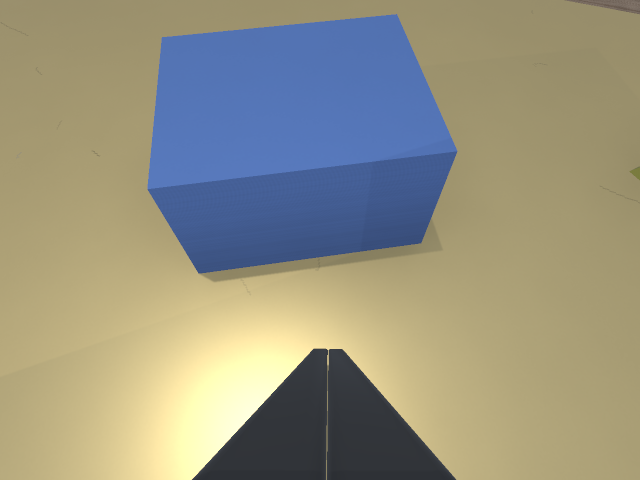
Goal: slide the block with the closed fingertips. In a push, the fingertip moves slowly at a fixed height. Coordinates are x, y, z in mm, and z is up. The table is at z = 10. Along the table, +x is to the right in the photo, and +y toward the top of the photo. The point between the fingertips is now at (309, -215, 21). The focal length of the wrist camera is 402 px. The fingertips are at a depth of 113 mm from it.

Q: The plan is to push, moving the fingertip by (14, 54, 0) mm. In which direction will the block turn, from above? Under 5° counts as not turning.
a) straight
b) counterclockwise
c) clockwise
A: b

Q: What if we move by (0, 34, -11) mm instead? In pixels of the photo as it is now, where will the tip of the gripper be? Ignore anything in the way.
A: (326, 268)

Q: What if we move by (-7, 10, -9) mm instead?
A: (306, 334)

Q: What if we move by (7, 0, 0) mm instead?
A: (354, 359)
